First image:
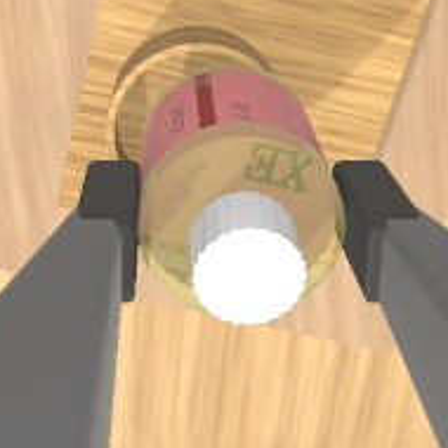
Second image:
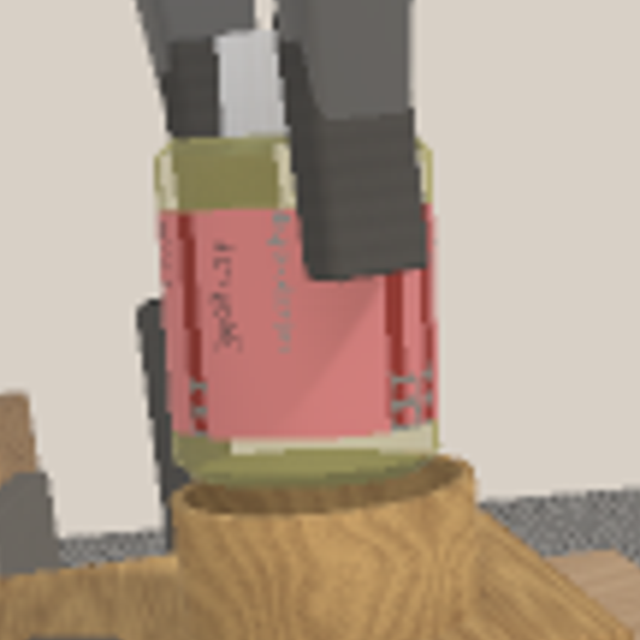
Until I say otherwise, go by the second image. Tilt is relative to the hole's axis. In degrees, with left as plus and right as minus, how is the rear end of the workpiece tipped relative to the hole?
-3.4°
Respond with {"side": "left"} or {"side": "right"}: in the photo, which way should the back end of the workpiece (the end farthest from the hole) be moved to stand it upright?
{"side": "left"}
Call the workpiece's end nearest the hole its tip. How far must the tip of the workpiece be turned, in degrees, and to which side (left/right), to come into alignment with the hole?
3.4 degrees, right
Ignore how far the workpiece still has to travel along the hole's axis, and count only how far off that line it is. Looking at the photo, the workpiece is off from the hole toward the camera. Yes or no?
No
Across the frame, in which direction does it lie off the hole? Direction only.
left
